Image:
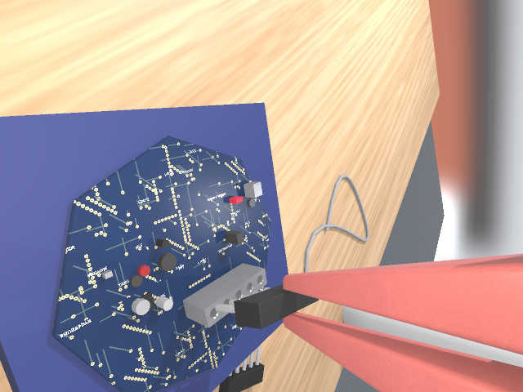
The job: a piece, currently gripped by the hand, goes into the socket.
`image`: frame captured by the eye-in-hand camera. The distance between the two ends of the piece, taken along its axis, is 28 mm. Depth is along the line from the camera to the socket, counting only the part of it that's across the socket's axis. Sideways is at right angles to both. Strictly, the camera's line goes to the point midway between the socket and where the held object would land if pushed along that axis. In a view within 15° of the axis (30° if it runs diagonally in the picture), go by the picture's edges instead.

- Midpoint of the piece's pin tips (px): [243, 298]
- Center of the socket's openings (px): [239, 295]
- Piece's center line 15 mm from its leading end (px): [268, 300]
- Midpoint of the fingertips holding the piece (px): [285, 299]
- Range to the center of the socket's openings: 15.3 cm
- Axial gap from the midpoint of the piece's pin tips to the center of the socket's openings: 4.0 mm
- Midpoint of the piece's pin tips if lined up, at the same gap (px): [245, 297]
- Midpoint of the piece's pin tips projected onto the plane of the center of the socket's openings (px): [237, 296]
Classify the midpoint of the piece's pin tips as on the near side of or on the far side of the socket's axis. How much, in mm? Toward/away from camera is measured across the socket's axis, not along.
0.8 mm to the near side
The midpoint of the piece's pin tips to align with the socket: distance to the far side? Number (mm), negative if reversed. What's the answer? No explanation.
+0.8
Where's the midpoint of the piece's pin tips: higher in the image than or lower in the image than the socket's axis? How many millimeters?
0.7 mm lower
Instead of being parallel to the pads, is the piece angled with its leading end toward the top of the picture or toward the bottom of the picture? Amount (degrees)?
9 degrees down
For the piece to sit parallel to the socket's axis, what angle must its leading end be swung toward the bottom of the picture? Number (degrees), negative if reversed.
-10
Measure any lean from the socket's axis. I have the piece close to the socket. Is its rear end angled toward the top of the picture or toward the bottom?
Top
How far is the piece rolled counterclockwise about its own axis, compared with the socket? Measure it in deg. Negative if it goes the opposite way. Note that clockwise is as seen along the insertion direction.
-16
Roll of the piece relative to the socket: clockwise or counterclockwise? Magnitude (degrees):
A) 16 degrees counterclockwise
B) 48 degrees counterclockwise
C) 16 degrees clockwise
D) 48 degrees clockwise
C
